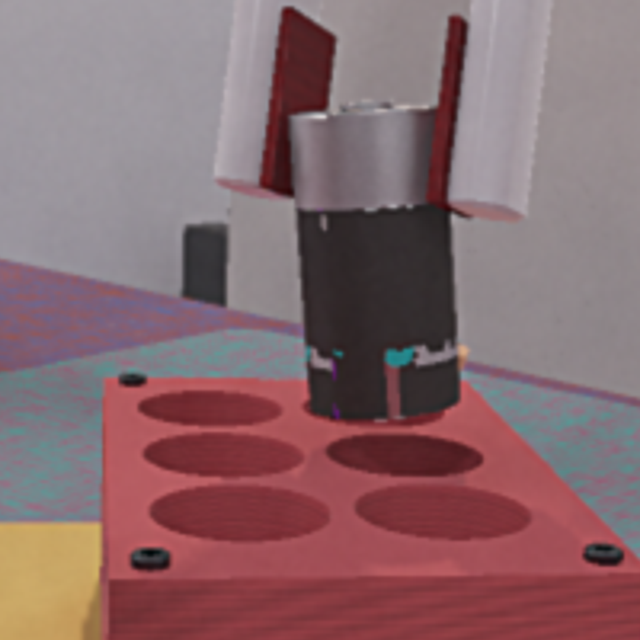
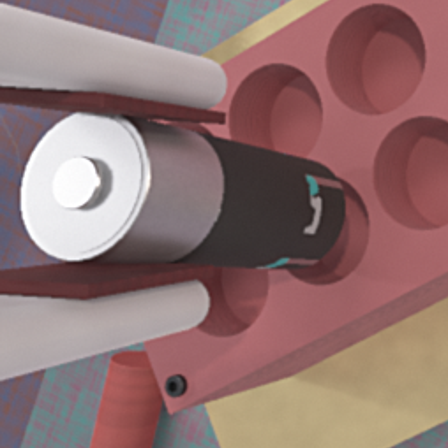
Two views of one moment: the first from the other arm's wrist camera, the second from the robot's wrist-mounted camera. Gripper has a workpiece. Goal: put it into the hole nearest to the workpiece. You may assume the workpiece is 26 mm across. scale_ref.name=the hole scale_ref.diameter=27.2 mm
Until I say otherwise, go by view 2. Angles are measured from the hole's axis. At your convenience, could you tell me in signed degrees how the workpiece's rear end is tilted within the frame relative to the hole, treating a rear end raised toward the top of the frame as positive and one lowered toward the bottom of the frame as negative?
+7°
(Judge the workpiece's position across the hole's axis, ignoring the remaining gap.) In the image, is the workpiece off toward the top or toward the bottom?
Top
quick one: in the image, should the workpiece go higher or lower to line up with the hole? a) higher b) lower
b
